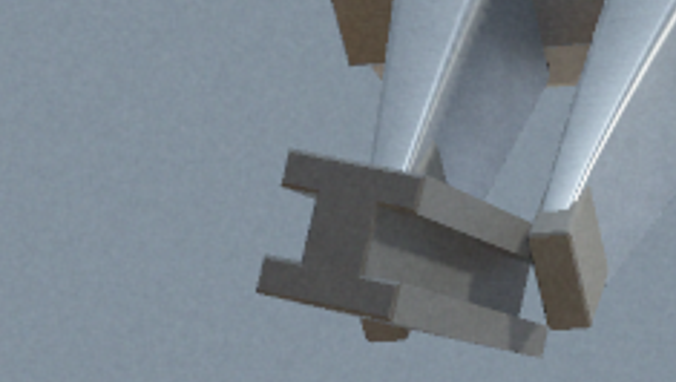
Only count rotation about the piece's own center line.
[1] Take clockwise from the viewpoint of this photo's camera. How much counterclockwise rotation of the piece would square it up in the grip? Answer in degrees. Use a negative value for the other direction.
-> 15
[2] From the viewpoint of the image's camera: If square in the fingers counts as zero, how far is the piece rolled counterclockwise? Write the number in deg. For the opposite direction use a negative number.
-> -15
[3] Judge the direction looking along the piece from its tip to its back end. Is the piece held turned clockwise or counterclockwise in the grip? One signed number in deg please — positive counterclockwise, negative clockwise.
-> -15
